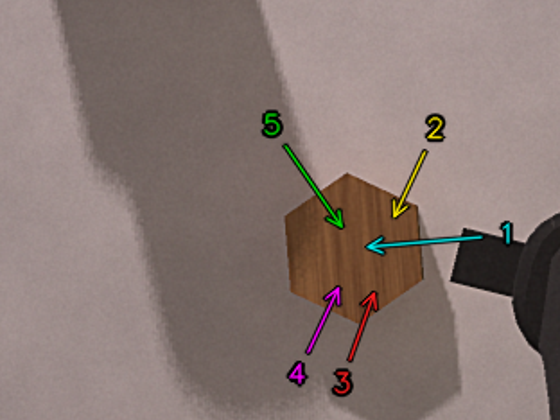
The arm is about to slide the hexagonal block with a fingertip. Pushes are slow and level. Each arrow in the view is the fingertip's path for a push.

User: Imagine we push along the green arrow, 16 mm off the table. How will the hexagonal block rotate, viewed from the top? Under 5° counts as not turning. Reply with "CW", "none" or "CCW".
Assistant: none
